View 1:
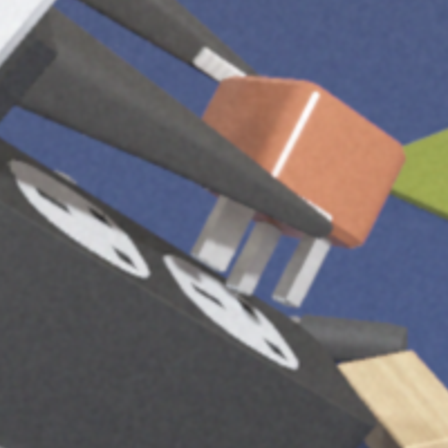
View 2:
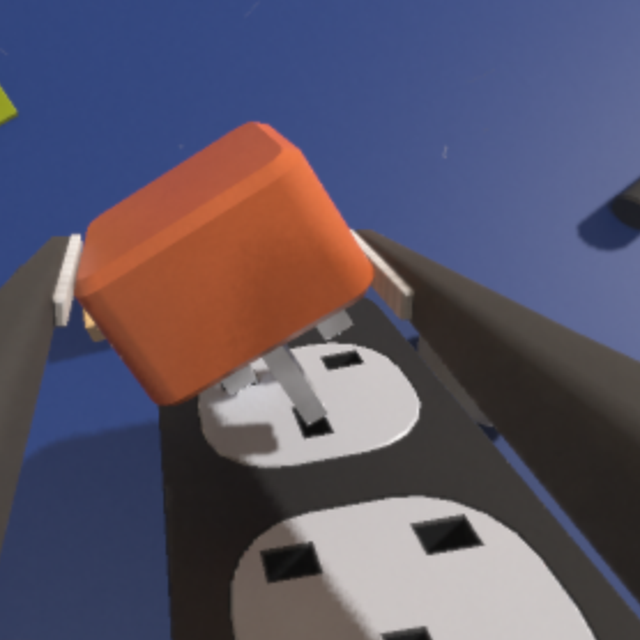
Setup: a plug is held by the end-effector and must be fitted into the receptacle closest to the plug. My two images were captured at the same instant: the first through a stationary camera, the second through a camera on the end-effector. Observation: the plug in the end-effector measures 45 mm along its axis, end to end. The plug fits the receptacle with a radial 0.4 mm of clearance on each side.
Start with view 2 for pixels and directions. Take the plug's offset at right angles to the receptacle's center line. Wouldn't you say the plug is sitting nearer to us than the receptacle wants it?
Yes
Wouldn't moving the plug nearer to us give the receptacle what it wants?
No
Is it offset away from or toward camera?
Toward
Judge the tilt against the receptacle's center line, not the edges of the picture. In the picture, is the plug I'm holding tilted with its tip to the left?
No
